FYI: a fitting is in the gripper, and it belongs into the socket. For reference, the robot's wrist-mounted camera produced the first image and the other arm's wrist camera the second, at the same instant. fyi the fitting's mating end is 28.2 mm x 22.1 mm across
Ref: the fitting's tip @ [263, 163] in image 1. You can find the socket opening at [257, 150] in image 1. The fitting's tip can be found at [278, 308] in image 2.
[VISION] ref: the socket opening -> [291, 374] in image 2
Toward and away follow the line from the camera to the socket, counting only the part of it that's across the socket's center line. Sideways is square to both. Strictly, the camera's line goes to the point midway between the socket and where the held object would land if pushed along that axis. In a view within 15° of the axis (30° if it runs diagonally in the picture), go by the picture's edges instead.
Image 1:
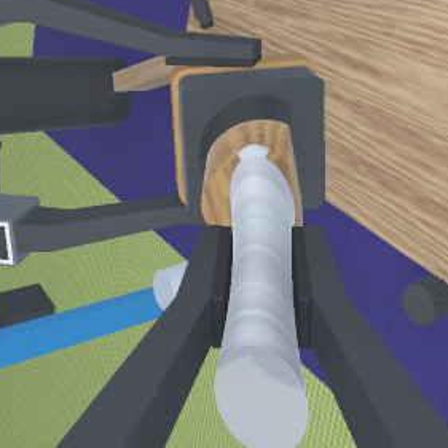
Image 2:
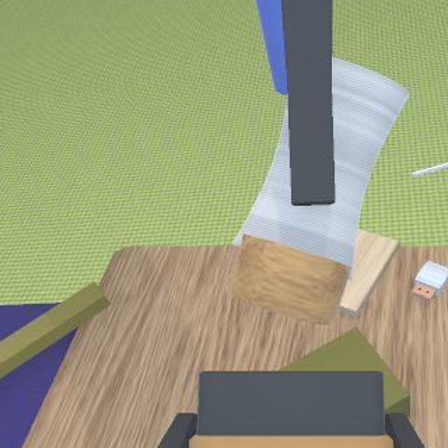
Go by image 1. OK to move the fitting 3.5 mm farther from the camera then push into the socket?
No. Tilt the fitting's back end 19 deg right and 11 deg closer to the camera, pivoting on its tip. Twist it 9 deg clockwise, as seen from its back end. Then make that move, and guide it straight in.
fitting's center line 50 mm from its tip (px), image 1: [262, 347]
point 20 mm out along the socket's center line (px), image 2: [291, 293]
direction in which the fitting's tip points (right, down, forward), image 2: [-0.29, 0.96, 0.00]
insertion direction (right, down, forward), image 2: [0.00, 0.97, -0.22]
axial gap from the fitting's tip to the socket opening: 15.8 mm
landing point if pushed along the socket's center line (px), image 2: [278, 374]
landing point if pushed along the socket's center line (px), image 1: [250, 140]

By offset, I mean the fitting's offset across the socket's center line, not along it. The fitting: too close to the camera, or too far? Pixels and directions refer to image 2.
Too close
